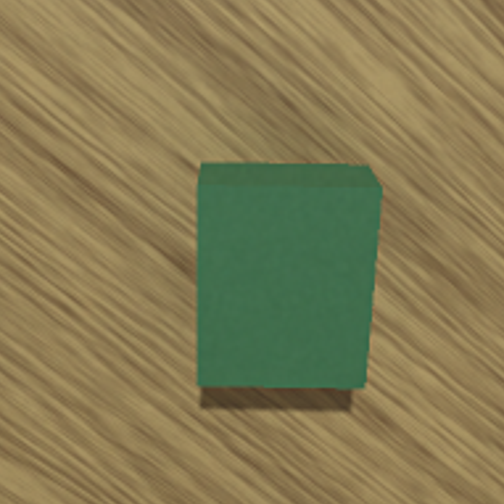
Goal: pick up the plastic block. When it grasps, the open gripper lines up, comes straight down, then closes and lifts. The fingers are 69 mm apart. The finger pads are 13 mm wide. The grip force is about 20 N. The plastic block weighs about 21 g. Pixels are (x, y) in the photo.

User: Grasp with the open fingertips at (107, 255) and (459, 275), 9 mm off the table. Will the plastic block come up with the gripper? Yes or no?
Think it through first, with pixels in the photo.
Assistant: Way in: clear.
The fingers overlap it by 8 mm from their tips.
Width at the pads: 33 mm
Once gripped, the pads press on it head-on.
Weight: about 21 g
Center of mass: (282, 274), 2 mm horizontally from the middle of where it's gripped
The pads can hold that.
Answer: Yes
